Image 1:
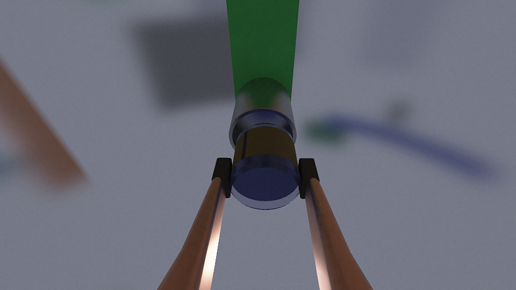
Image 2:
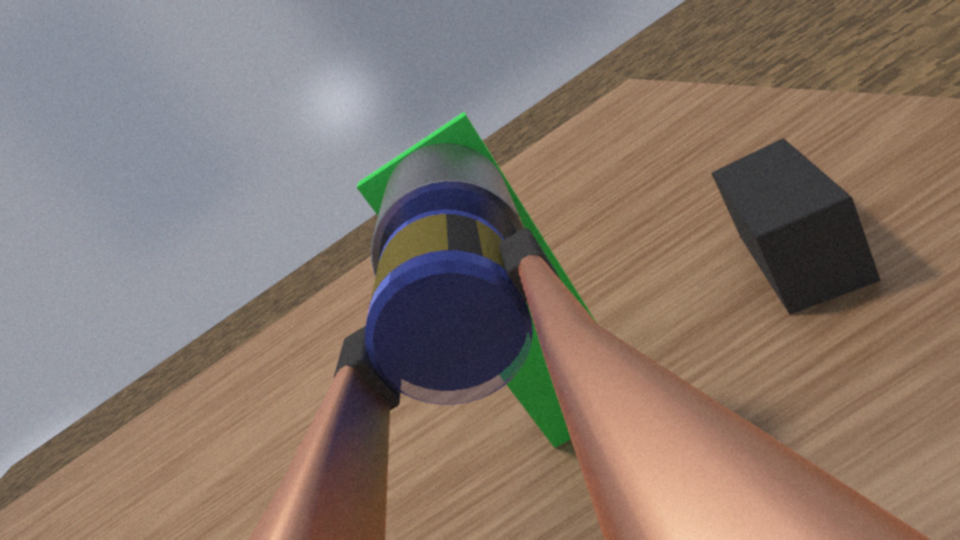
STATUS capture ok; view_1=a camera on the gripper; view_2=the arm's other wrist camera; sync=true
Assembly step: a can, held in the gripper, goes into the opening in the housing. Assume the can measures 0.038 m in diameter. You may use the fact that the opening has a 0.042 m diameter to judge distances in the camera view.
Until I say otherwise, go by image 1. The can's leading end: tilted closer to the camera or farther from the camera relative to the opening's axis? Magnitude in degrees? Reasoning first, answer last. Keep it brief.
If it were straight, the can would be seen about 39° from end-on
It's seen about 39° from end-on
Its tail end leans 39 - 39 = 0°
So: 0 degrees
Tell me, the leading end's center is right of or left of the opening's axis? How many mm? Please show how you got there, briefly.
Leading end at [264, 145], opening at [262, 138]
Gap along the axis ≈ 8.1 mm
Pushed straight in, it lands at [264, 138]
Its miss has a component of 2.4 px right
Scale that way ≈ 1.45 px/mm
Offset = 2.4 / 1.45 = 1.7 mm
So: right, 1.7 mm
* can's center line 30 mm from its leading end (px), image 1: [265, 179]
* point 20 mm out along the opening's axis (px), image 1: [262, 157]
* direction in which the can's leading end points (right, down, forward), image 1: [0.02, -0.62, 0.78]
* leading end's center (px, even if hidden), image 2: [446, 270]
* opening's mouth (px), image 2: [450, 256]
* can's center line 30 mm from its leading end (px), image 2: [449, 323]
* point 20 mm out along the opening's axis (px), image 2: [452, 286]
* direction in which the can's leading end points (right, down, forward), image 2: [-0.07, -0.42, 0.91]
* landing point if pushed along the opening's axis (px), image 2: [445, 259]
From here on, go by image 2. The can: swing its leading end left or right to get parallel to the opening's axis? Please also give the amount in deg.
0 degrees
